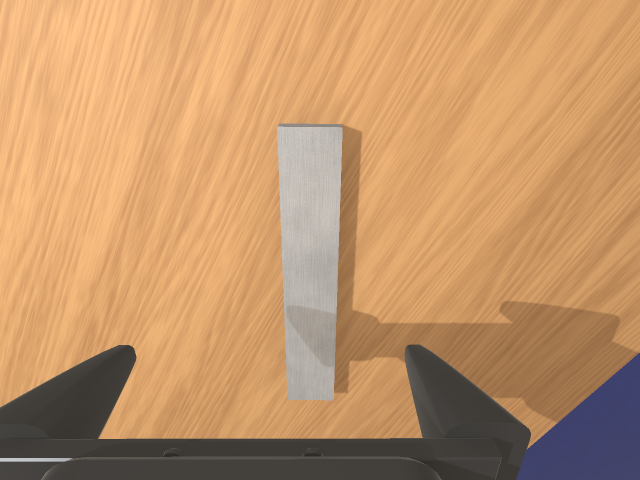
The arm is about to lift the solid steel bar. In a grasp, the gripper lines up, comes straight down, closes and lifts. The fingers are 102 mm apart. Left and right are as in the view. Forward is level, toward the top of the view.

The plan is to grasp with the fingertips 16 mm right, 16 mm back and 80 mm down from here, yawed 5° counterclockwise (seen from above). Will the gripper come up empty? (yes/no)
no
